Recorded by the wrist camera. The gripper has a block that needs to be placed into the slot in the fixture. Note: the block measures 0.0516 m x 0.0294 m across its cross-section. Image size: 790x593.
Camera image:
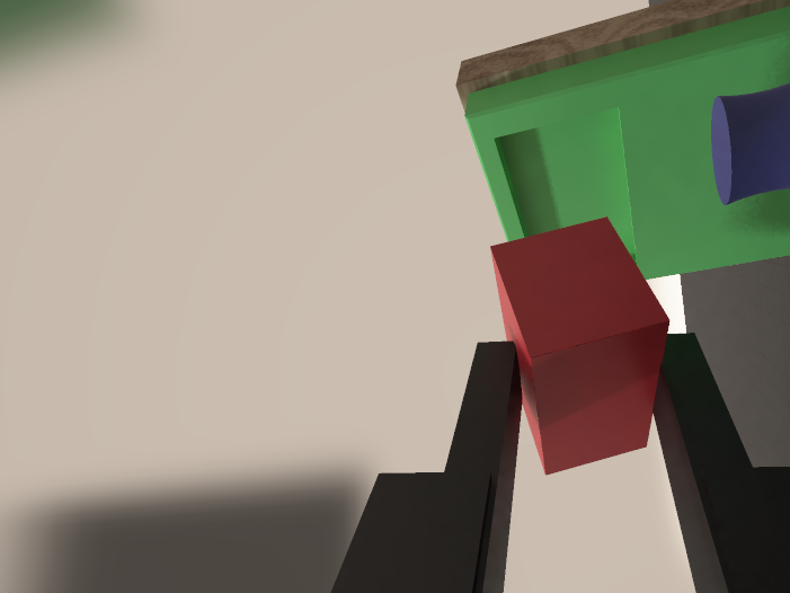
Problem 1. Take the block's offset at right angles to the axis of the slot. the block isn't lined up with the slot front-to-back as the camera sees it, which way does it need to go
forward, toward the camera
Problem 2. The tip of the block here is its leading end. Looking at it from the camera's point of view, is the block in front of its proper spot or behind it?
behind
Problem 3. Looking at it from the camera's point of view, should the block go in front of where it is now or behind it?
front
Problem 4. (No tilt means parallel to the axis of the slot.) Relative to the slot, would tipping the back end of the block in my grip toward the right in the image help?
No
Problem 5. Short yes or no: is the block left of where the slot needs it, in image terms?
Yes
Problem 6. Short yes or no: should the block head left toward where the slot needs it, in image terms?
No
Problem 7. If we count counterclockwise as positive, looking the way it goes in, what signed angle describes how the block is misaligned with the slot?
-9°
